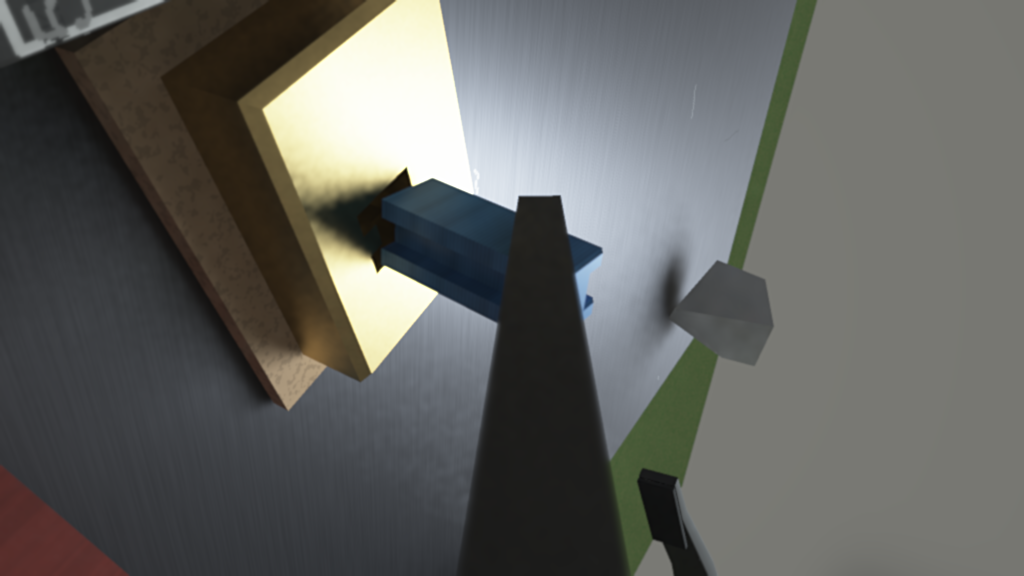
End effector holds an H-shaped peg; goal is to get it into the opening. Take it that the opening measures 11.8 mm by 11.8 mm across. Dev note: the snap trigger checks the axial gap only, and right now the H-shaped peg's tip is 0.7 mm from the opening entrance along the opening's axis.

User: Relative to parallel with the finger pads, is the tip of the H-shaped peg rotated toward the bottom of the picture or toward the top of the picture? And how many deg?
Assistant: Up, 8.4 degrees
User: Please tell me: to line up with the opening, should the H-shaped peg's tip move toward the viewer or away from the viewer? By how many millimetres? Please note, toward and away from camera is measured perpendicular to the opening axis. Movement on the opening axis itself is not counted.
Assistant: Toward, 2 mm
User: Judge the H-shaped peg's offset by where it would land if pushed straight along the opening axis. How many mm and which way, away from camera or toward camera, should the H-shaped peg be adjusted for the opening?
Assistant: 2 mm toward the camera.
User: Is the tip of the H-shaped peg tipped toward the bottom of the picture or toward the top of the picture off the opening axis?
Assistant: Up
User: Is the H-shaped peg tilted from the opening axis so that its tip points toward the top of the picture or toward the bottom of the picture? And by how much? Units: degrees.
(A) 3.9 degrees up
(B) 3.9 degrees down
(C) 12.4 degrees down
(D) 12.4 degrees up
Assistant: A
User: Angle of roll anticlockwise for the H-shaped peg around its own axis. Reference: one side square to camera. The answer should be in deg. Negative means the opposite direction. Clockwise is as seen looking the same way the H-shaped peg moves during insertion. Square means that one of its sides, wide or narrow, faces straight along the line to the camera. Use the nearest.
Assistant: 35.8
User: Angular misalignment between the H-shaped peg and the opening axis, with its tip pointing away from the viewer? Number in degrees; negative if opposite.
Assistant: 3.1
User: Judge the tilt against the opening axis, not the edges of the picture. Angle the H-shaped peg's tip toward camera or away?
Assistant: toward
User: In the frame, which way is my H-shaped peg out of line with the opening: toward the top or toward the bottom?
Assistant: top
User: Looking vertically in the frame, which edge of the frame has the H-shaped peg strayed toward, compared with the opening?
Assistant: The top edge
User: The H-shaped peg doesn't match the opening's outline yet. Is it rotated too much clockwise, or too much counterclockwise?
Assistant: It's rotated too much clockwise.
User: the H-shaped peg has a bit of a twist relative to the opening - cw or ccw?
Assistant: cw
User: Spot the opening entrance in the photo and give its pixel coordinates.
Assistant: [391, 220]
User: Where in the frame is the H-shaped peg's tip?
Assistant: [404, 219]
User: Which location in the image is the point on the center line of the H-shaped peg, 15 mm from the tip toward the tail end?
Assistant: [485, 256]
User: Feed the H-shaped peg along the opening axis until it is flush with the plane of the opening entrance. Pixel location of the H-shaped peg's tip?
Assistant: [401, 218]
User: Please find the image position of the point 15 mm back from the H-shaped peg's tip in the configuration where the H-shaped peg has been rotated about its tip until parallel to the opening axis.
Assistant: [490, 250]
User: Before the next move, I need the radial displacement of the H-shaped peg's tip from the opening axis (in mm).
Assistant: 2 mm
